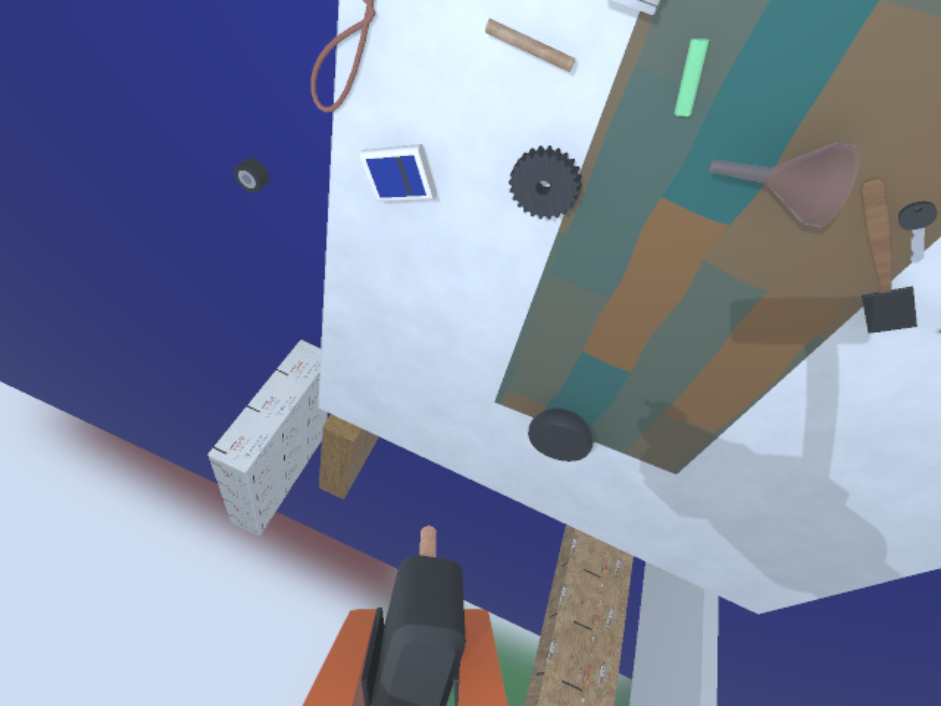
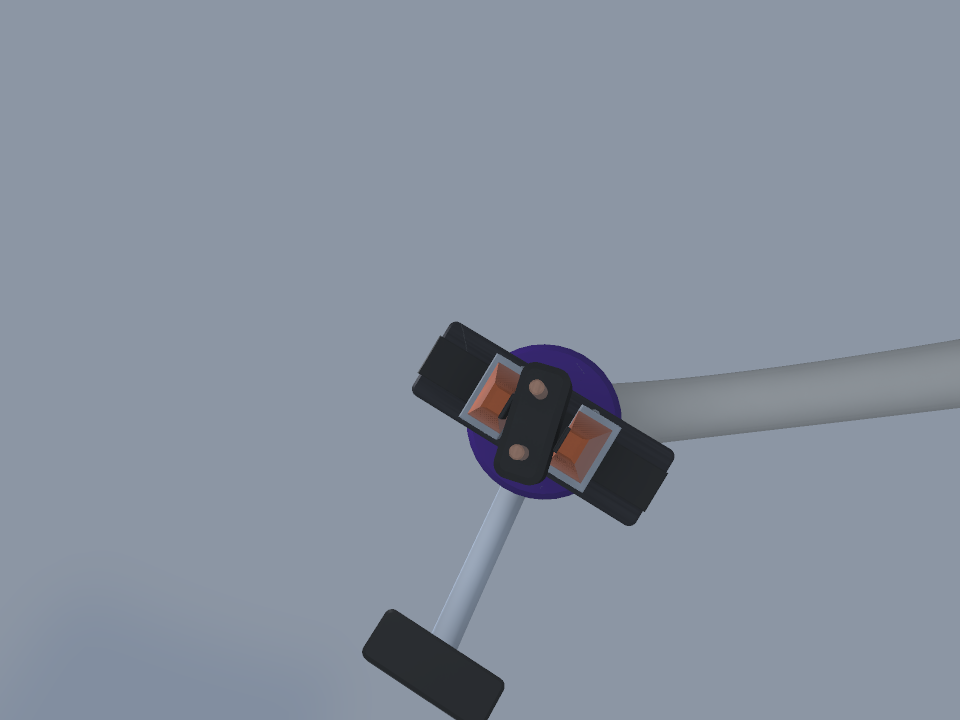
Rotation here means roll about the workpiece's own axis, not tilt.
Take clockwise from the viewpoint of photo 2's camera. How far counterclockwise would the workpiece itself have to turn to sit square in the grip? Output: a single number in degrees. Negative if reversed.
-14

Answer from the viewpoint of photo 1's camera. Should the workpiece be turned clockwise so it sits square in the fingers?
no

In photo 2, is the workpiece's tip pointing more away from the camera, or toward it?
toward

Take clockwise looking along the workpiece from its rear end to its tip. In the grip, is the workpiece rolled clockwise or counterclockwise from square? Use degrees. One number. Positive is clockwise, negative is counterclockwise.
14

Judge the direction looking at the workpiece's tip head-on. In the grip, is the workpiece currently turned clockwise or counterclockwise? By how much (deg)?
counterclockwise, 14°
